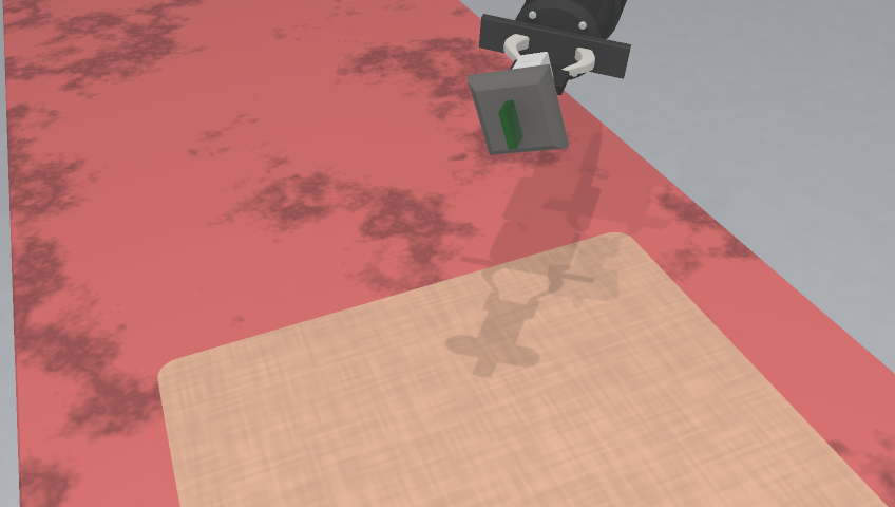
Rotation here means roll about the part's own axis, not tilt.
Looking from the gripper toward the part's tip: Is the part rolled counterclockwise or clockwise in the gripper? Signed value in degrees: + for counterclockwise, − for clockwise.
-21
